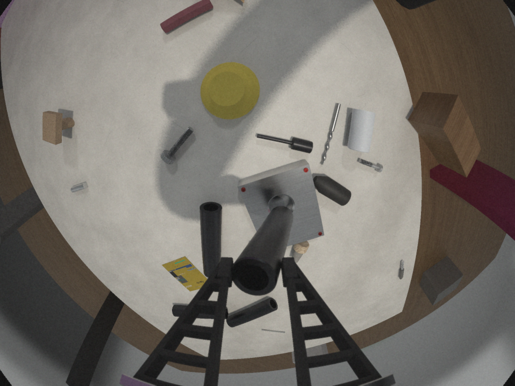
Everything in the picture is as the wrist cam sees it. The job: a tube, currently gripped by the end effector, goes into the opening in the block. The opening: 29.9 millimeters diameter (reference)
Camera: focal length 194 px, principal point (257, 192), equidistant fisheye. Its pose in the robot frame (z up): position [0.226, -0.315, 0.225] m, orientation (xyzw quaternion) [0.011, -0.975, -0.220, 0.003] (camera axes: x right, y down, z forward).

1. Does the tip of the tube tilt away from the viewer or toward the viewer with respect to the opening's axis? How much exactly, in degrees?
18° away
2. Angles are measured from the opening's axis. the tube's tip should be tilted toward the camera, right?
yes
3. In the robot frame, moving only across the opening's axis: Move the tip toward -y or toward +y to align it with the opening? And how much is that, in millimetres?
7.7 mm -y
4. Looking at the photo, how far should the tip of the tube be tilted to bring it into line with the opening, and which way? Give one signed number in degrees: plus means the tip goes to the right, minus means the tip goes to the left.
-11°
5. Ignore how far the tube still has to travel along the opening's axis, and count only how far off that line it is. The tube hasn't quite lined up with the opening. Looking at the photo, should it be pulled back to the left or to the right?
It should be pulled back to the right.
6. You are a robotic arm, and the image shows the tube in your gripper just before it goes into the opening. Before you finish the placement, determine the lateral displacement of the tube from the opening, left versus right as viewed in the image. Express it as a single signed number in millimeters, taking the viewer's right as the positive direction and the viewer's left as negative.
-2.5 mm
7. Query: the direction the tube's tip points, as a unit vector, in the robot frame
[-0.25, 0.25, -0.94]
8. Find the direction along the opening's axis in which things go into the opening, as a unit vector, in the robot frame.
[0.00, 0.00, -1.00]
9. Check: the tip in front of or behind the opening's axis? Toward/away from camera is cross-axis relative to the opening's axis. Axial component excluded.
Behind
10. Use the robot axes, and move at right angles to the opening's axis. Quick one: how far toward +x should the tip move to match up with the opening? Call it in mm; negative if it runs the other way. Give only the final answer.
-0.6
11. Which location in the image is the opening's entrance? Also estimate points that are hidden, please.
(281, 206)
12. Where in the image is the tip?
(281, 217)
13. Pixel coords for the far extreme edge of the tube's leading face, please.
(282, 229)
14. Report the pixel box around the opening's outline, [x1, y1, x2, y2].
[268, 195, 293, 216]
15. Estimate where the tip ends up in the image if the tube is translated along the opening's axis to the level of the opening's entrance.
(280, 212)
